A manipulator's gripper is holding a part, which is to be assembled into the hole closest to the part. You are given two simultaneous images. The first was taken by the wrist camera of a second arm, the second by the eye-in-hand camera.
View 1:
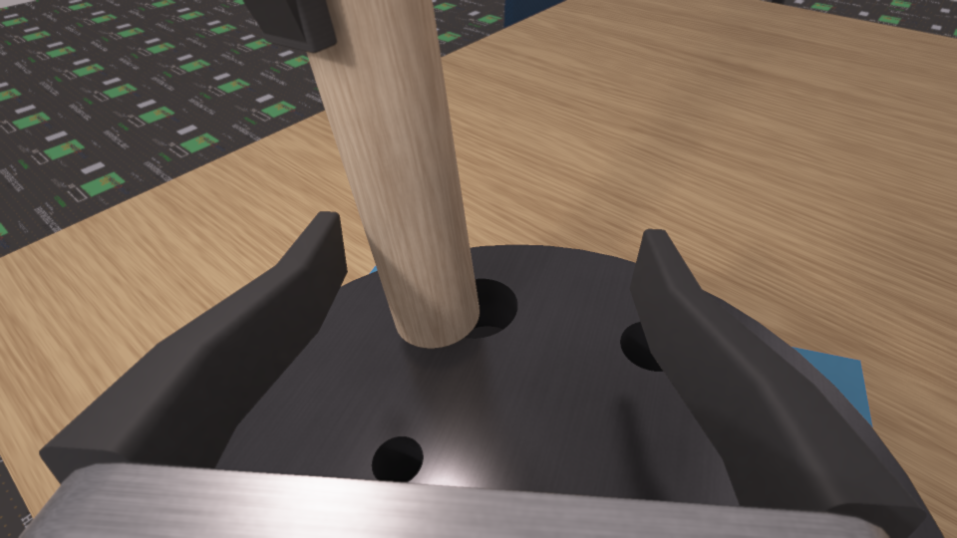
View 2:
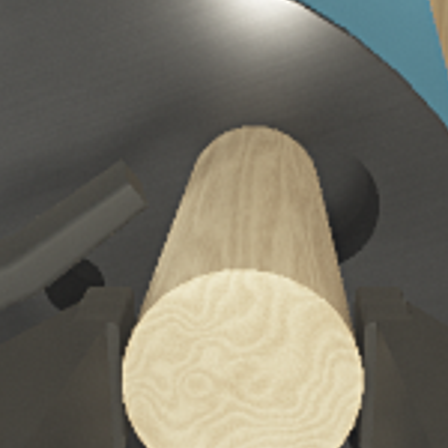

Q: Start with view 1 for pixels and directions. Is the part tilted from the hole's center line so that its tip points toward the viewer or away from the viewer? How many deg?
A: 0°

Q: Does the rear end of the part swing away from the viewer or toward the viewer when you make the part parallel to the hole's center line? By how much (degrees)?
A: 0°

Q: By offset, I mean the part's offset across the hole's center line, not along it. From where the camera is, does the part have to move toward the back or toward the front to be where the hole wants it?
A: back

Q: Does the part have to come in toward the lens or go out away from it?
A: out

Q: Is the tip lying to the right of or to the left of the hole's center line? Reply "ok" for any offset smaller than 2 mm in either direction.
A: Left

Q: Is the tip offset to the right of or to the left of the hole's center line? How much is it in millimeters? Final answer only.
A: 15.7 mm left
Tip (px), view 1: (437, 314)
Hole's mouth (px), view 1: (477, 306)
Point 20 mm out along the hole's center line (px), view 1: (471, 269)
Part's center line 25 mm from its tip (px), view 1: (425, 265)
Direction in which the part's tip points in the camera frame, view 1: [0.11, 0.74, 0.66]
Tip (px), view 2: (254, 191)
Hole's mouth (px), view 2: (316, 208)
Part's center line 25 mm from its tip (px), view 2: (253, 215)
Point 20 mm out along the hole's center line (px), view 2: (320, 227)
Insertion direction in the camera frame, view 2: [0.00, -0.34, 0.94]
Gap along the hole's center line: 6.4 mm
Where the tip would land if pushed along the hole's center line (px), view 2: (255, 186)
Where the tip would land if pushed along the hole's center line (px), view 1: (439, 325)
